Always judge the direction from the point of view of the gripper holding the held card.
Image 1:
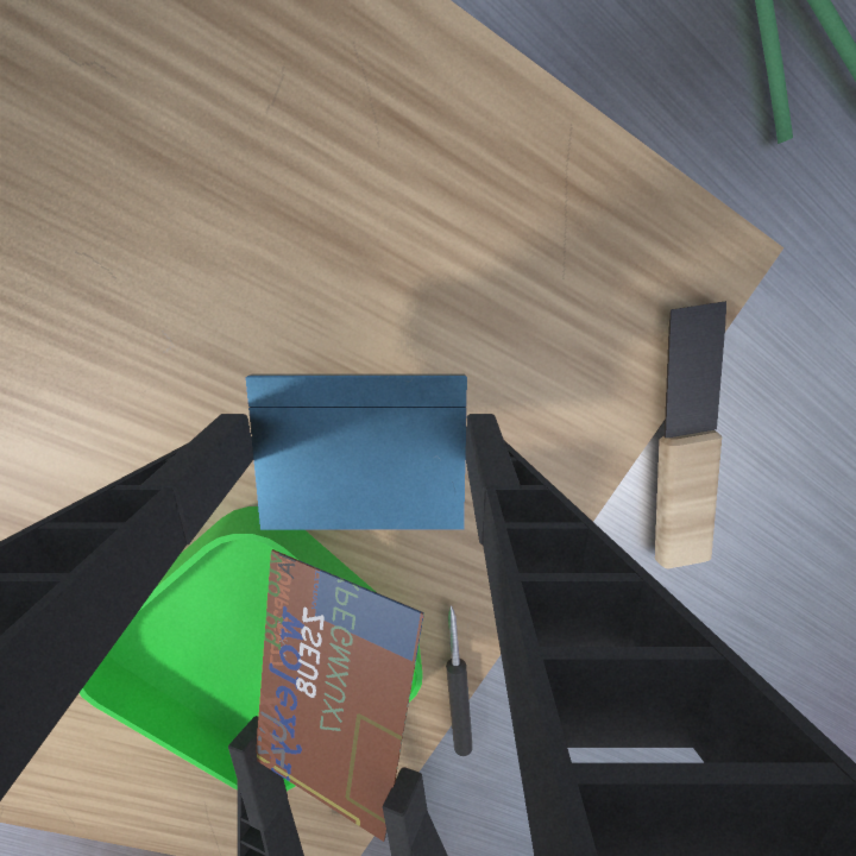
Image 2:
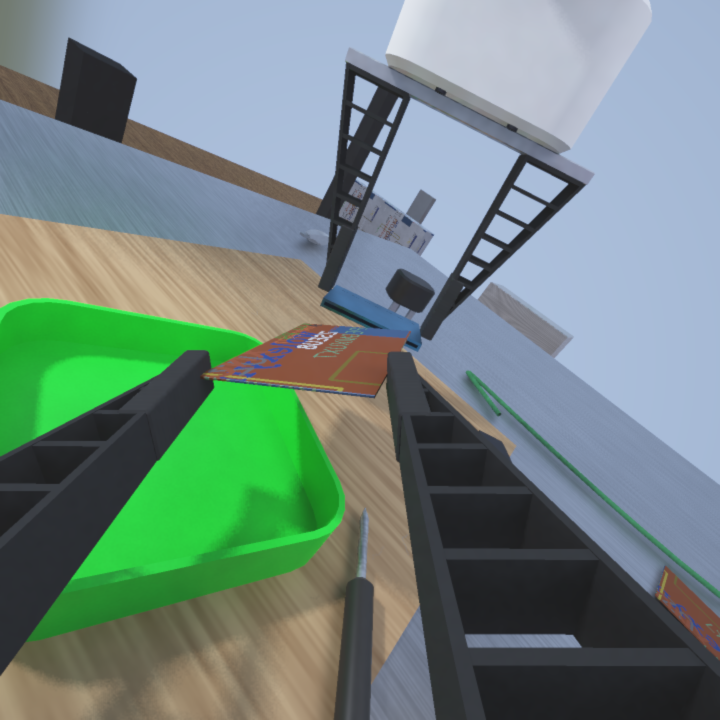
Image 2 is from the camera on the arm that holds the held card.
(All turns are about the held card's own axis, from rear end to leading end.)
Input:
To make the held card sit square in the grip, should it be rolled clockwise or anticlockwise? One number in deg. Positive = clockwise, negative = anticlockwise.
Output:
-0.8

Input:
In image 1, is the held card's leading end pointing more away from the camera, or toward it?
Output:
Toward
